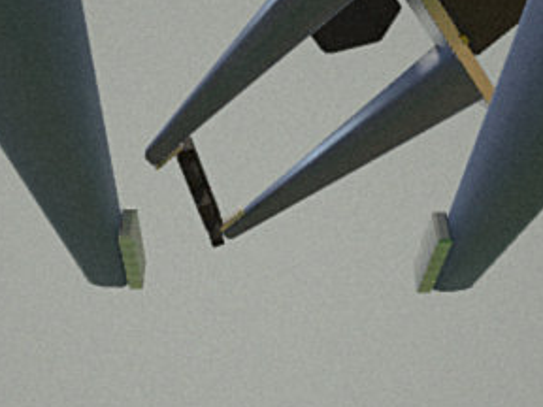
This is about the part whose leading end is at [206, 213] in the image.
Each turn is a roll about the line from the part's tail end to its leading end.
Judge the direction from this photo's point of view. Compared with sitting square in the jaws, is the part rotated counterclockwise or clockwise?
Clockwise

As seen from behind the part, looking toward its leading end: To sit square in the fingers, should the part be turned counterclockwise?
No
